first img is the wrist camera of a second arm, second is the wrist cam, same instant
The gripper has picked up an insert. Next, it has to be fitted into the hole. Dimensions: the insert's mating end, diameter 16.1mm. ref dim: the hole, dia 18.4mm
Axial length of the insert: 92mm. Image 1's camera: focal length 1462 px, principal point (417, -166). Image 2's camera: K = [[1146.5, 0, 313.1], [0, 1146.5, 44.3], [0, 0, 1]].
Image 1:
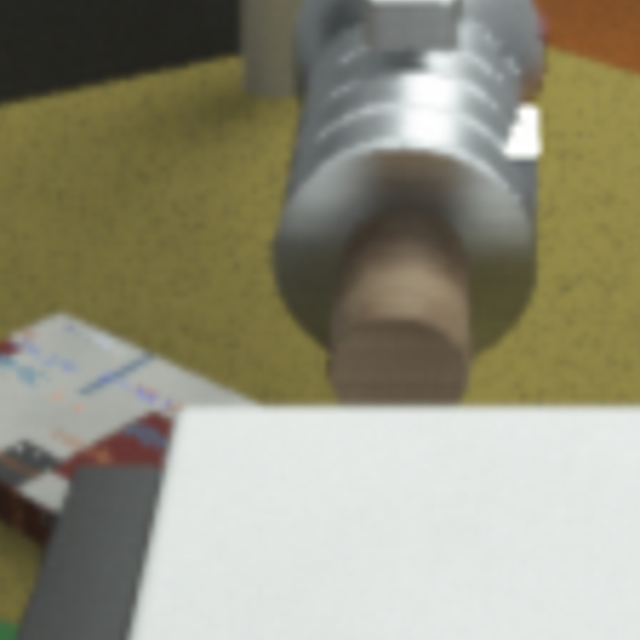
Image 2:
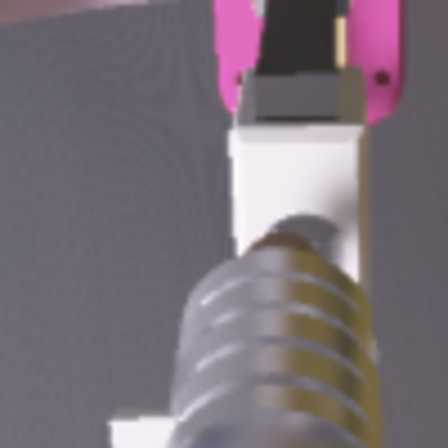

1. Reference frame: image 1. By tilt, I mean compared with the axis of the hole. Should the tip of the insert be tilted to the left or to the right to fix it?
The tip should be tilted to the right.
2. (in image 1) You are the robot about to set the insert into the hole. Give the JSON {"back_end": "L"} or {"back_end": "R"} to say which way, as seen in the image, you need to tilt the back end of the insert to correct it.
{"back_end": "L"}
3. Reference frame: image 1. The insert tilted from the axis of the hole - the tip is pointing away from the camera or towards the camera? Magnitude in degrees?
1.2° towards
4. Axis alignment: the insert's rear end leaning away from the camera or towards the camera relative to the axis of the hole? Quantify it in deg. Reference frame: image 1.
1.2° away
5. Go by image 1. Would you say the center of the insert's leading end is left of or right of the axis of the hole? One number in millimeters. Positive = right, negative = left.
-5
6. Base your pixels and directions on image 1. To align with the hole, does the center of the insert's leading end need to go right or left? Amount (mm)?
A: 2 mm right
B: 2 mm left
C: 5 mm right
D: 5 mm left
C
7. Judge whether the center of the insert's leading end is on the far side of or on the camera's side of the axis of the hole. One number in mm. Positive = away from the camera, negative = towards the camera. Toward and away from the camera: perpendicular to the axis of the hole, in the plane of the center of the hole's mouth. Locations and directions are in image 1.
-4
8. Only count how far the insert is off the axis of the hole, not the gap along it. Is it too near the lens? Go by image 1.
Yes
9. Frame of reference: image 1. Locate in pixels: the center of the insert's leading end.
(397, 375)
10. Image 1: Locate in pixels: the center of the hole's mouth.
(443, 497)
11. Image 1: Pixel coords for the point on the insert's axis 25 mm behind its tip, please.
(405, 242)
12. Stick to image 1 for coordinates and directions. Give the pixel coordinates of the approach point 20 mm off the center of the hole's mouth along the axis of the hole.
(440, 364)
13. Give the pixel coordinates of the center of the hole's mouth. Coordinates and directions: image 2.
(304, 253)
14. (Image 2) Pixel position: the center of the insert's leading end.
(280, 267)
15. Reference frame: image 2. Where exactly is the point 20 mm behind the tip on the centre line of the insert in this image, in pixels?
(278, 330)
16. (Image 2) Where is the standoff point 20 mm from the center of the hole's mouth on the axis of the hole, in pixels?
(301, 308)
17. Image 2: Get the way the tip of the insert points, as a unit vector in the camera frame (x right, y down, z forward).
[-0.01, -0.36, 0.93]
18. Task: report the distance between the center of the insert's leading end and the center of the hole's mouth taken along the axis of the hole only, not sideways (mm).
13
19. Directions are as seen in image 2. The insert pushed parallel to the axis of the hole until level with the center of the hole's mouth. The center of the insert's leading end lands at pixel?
(283, 232)
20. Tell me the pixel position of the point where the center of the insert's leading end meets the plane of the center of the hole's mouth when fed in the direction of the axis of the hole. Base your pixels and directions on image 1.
(396, 467)
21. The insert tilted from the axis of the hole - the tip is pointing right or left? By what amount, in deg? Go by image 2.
1.4° left
